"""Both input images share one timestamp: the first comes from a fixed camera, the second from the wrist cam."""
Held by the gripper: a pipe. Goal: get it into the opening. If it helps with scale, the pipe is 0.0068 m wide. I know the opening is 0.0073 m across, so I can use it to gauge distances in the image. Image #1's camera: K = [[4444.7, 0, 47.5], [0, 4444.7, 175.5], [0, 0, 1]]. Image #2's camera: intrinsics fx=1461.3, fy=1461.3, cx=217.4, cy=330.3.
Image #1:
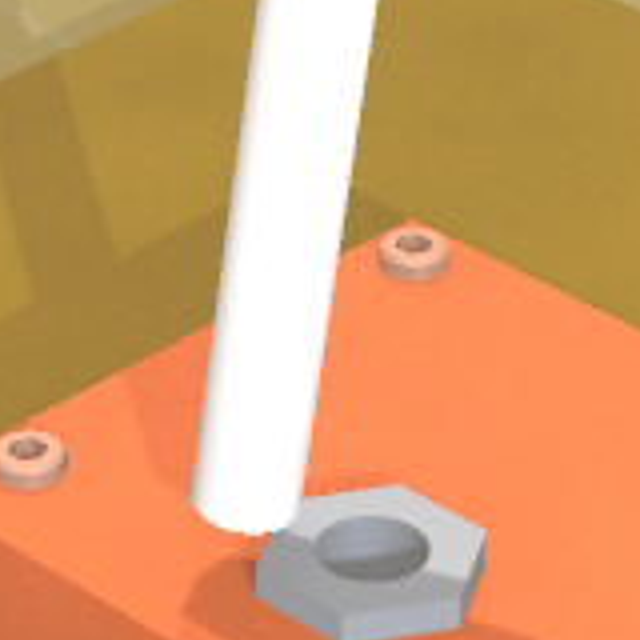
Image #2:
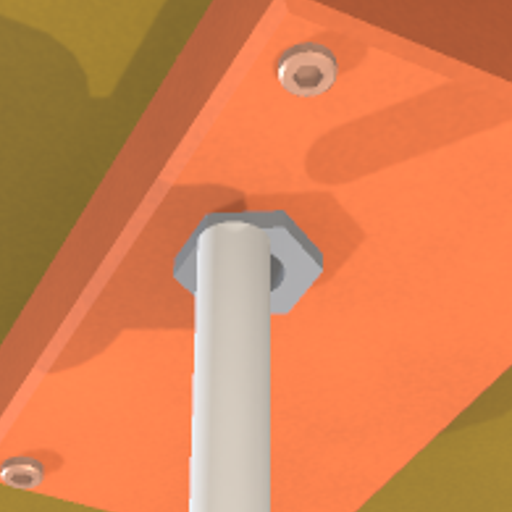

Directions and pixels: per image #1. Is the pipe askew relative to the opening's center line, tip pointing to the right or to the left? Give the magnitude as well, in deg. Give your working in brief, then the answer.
Tip at (245, 499)
30 mm back along its center line: (304, 94)
If it were straight, that would be at (240, 75)
The difference has a component of 63.5 px to the right
At about 17.09 px/mm, that's 63.5 / 17.09 = 3.7 mm
Its back end leans asin(3.7 / 30) = 7° that way, so its tip points to the left
So: left, 7 deg
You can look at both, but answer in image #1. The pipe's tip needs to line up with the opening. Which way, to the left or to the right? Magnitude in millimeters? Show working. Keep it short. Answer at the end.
Tip at (245, 499), opening at (372, 548)
Gap along the axis ≈ 3.0 mm
Pushed straight in, it lands at (246, 539)
Its miss has a component of 125.9 px to the left
Scale that way ≈ 16.07 px/mm
Offset = 125.9 / 16.07 = 7.8 mm
So: right, 7.8 mm
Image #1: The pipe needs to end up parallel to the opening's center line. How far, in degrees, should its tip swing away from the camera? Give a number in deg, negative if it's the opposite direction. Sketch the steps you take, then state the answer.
If it were straight, the pipe would be seen about 56° from end-on
It's seen about 53° from end-on
Its back end leans 56 - 53 = 3° nearer to the camera, so its tip points further from the camera
So: -3
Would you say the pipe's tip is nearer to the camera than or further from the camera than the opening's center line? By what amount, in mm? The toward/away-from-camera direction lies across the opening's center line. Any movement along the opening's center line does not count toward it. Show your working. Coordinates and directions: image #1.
Image #1: tip at (245, 499), opening at (372, 548)
Image #2: tip at (234, 243), opening at (248, 273)
Let g be the gap along the axis, d the offset away from image #1's camera, and s the offset to the right in image #1
s ≈ -7.8 mm
In image #1 it looks 3.0 mm out along the axis: 0.82 g + 0.57 d + 0.01 s = 3.0
In image #2 it looks -1.3 mm across the axis (right is positive): 0.96 d + 0.28 s = -1.3
Solving: g = 3.1 mm, d = 0.9 mm
So: further, 0.9 mm
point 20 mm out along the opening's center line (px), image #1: (373, 273)
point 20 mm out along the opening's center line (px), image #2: (251, 438)
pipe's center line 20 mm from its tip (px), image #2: (231, 432)
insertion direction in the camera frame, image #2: [0.00, -0.77, 0.63]
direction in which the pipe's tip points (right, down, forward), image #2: [0.02, -0.85, 0.52]
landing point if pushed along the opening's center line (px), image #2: (233, 219)
